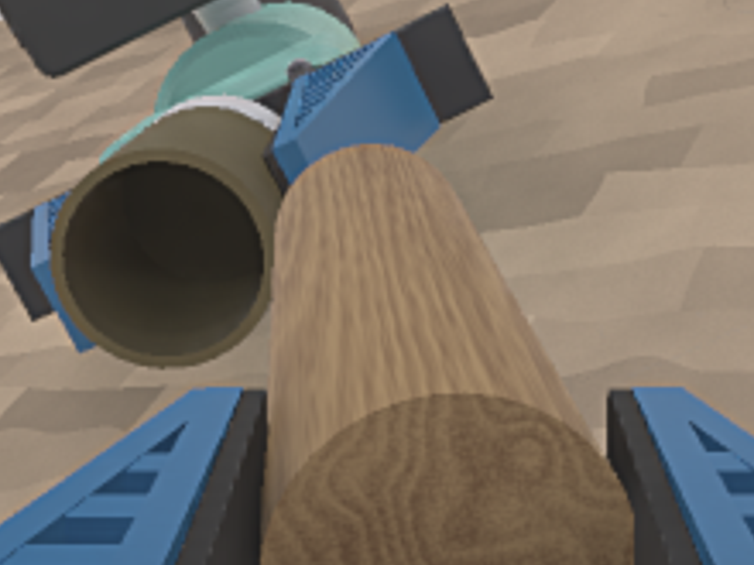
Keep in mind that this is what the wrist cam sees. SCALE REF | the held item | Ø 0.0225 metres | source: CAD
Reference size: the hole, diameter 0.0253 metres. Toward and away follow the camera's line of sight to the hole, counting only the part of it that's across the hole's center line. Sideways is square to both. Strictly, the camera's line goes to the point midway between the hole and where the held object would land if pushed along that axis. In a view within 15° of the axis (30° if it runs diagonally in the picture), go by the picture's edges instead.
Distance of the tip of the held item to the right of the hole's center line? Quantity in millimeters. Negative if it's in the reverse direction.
+21.4
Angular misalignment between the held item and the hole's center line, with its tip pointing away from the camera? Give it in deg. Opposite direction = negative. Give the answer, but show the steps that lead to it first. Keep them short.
Tip at [371, 238]
50 mm back along its center line: [408, 391]
If it were straight, that would be at [342, 392]
The difference has a component of 28.0 px nearer to the camera
At about 11.86 px/mm, that's 28.0 / 11.86 = 2.4 mm
Its back end leans asin(2.4 / 50) = 3° that way, so its tip points further from the camera
Answer: +3
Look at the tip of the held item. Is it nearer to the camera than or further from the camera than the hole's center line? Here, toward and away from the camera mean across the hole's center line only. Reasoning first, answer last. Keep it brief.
Tip at [371, 238], hole at [163, 260]
Gap along the axis ≈ 8.8 mm
Pushed straight in, it lands at [374, 220]
Its miss has a component of 127.4 px nearer to the camera
Scale that way ≈ 7.77 px/mm
Offset = 127.4 / 7.77 = 16.4 mm
Answer: Nearer
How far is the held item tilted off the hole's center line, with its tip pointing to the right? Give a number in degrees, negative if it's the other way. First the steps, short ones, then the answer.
Tip at [371, 238]
50 mm back along its center line: [408, 391]
If it were straight, that would be at [342, 392]
The difference has a component of 58.6 px to the right
At about 12.33 px/mm, that's 58.6 / 12.33 = 4.8 mm
Its back end leans asin(4.8 / 50) = 6° that way, so its tip points to the left
Answer: -6
